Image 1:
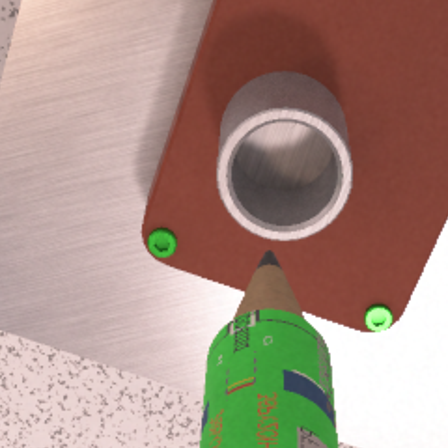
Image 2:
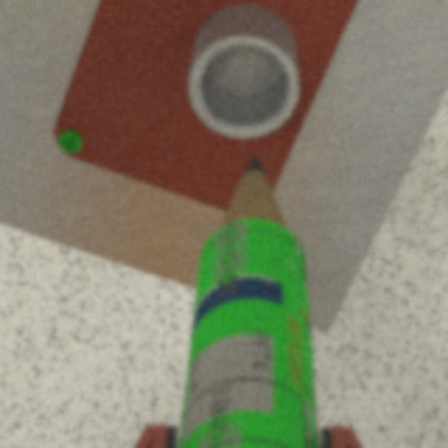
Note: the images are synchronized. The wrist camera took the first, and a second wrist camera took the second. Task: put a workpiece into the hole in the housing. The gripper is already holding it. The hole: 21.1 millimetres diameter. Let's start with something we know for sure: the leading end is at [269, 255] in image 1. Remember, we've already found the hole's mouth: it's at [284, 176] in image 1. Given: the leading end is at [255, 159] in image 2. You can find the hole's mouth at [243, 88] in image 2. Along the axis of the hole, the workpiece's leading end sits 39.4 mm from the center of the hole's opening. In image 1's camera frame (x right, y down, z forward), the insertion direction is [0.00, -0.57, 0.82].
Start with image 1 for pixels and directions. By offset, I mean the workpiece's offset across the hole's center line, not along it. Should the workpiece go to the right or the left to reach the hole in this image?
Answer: The right

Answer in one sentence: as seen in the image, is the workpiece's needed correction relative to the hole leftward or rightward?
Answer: Its needed correction is rightward.
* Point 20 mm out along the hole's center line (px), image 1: [285, 214]
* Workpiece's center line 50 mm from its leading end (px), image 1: [269, 393]
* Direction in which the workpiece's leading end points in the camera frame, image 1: [0.00, -0.57, 0.82]
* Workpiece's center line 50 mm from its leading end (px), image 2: [252, 292]
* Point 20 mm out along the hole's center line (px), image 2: [242, 121]
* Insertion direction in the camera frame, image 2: [-0.01, -0.35, 0.94]
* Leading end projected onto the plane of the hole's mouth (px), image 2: [256, 88]
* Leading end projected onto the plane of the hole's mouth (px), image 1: [269, 176]

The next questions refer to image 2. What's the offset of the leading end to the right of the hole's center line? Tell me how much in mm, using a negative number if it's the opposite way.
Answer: 3.1

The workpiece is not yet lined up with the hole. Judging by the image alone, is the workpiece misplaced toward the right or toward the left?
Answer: Toward the right
